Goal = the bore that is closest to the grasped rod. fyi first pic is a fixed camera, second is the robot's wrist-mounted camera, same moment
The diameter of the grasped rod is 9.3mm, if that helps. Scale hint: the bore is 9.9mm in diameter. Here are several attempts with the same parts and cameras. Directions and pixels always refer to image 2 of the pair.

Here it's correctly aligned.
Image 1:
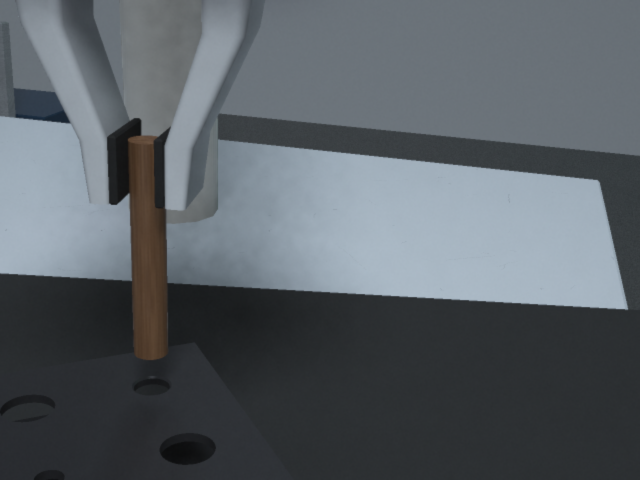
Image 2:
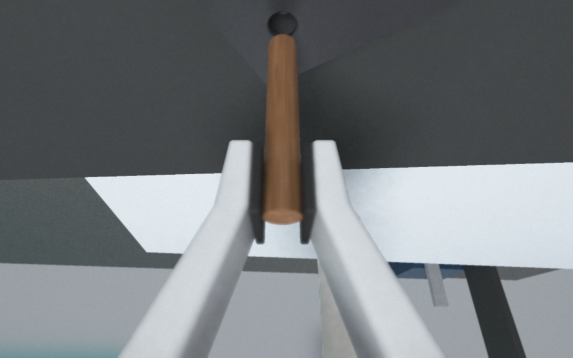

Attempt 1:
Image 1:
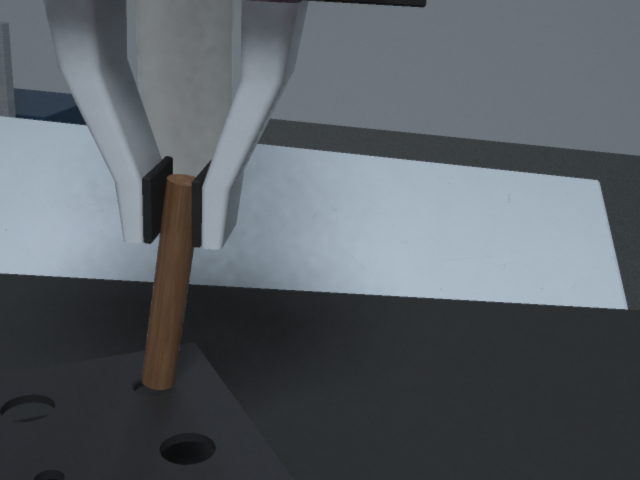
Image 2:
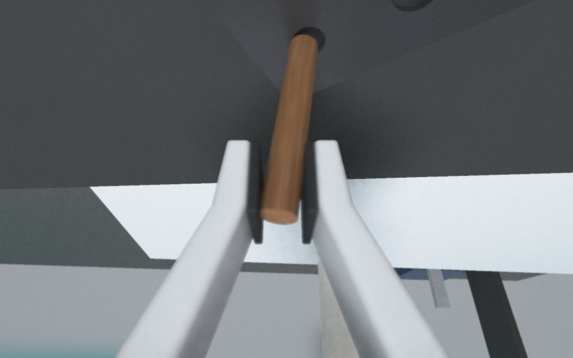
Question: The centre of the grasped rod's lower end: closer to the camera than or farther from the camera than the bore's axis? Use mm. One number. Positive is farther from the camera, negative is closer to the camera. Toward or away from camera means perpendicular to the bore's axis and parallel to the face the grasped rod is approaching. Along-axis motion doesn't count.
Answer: 1
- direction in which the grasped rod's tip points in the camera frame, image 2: [0.13, -0.87, 0.48]

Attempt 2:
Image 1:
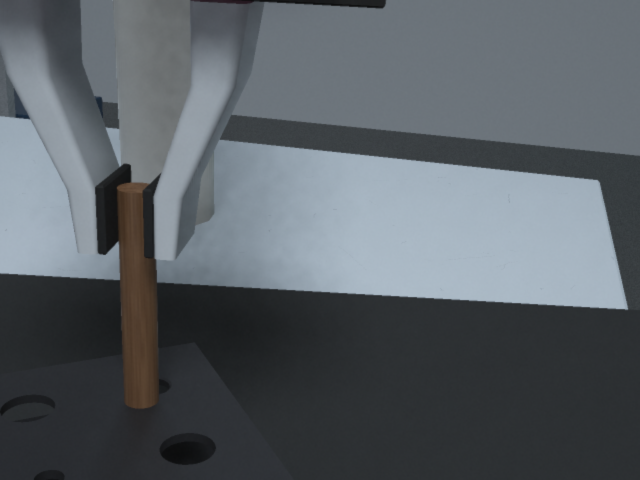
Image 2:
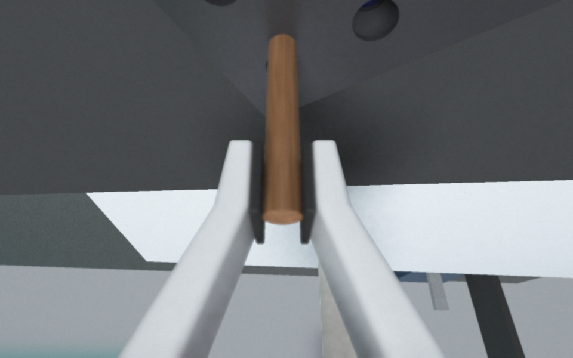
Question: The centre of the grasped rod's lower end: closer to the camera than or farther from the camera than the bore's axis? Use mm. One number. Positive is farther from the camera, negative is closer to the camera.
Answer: -8
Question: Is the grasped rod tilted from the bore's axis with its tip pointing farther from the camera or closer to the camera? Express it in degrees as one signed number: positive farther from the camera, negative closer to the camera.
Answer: 0
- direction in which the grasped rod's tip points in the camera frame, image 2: [0.00, -0.87, 0.49]

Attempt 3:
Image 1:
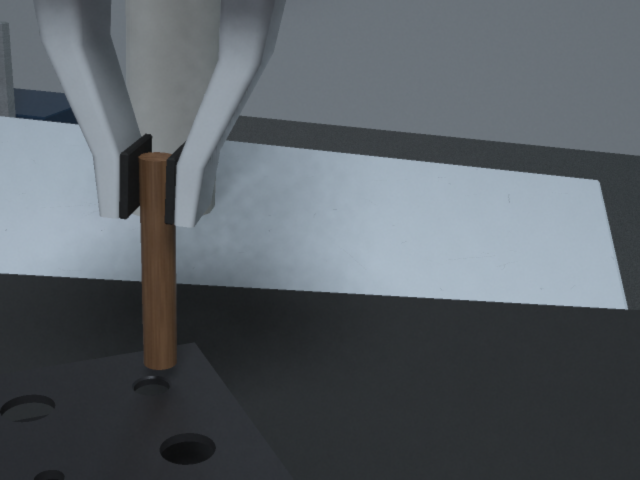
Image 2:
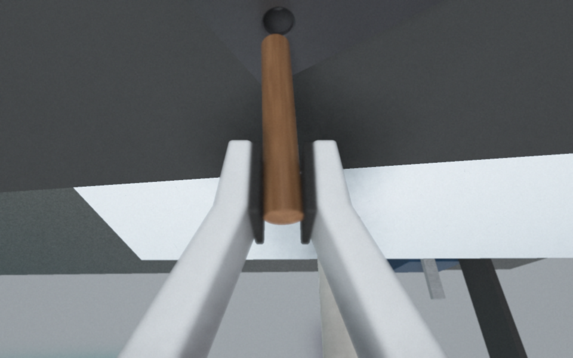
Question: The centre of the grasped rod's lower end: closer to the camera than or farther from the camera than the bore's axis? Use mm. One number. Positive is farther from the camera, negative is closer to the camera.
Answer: 5
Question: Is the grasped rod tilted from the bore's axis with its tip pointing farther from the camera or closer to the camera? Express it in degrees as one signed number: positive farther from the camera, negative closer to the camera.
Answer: 0
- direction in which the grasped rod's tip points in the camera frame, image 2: [-0.04, -0.87, 0.48]

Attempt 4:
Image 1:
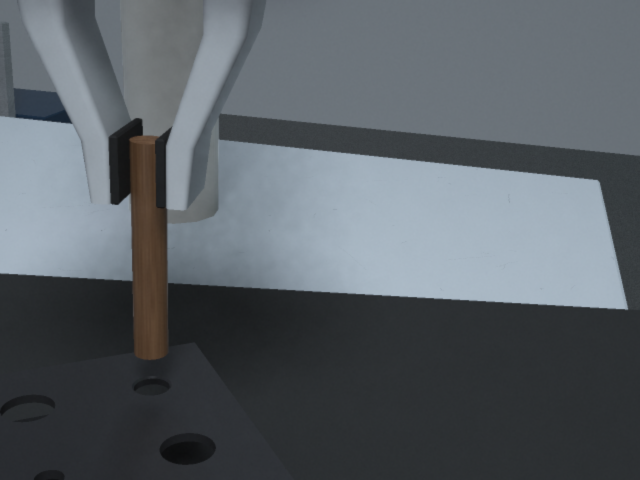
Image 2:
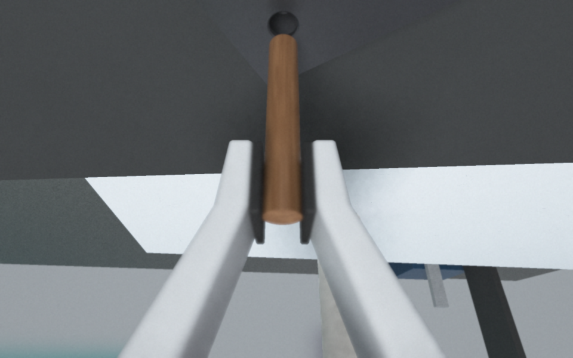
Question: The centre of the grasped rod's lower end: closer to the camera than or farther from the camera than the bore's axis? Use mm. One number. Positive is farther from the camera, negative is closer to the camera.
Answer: 0
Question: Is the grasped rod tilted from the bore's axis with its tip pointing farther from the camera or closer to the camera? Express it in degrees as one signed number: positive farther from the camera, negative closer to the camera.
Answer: 0
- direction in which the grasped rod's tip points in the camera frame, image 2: [0.01, -0.87, 0.49]
